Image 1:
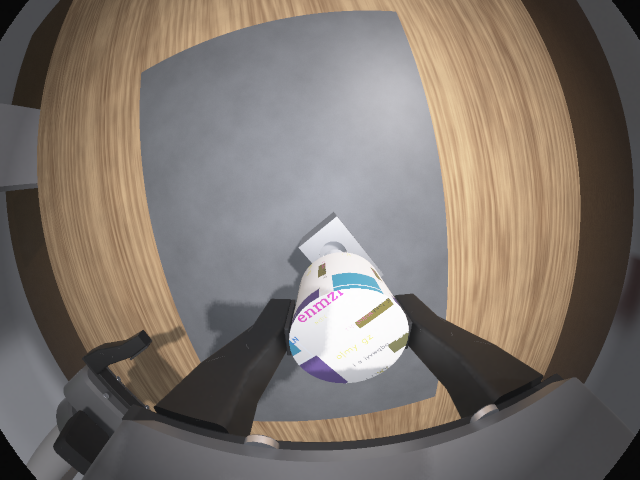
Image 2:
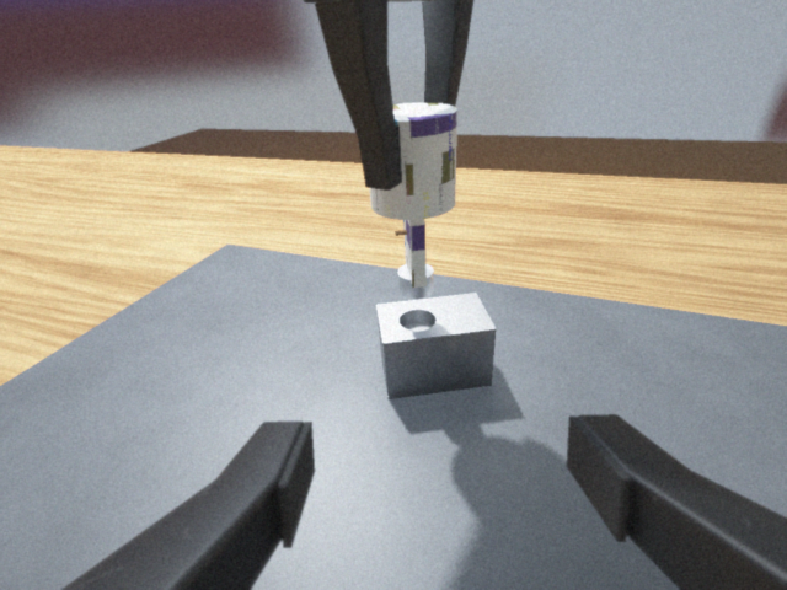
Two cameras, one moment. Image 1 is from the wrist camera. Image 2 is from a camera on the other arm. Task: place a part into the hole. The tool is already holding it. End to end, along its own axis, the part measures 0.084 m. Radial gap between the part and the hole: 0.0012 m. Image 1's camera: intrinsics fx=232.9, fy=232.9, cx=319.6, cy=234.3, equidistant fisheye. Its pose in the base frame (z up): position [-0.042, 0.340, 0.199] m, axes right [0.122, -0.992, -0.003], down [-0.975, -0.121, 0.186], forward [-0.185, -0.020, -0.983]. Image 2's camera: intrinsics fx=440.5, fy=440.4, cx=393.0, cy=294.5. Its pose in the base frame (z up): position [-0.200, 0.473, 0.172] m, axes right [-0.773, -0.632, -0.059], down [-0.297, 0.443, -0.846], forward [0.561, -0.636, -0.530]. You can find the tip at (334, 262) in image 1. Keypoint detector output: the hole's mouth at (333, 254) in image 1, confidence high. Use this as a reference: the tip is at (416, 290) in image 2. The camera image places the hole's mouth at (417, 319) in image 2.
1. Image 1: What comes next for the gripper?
It's lined up and straight, so guide it straight in.
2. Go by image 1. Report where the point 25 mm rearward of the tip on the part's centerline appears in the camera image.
(337, 275)
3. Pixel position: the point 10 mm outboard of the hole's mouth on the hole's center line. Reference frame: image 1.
(334, 258)
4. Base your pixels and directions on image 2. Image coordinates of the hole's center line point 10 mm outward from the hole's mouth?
(416, 303)
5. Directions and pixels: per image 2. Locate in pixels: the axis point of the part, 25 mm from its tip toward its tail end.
(414, 245)
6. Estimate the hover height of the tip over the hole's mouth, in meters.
0.0177 m
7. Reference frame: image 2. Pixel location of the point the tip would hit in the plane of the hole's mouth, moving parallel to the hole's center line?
(417, 319)
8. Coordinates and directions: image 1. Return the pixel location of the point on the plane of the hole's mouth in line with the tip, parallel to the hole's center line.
(333, 254)
